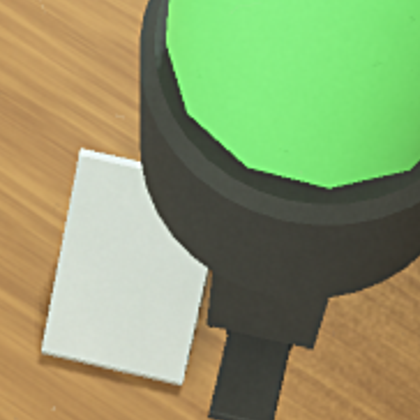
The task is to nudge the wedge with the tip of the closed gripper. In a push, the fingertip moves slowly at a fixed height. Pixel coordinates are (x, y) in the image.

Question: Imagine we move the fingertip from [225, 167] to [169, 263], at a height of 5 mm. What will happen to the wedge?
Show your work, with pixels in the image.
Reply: In the image, it goes mostly down.
The center of mass is at [138, 252]. Projected to the push's height, it's at [138, 260].
The push's line passes right of the center of mass.
Pushing down, right of the center of mass, turns it clockwise.
Answer: It slides, and turns clockwise by about 35° (seen from above).
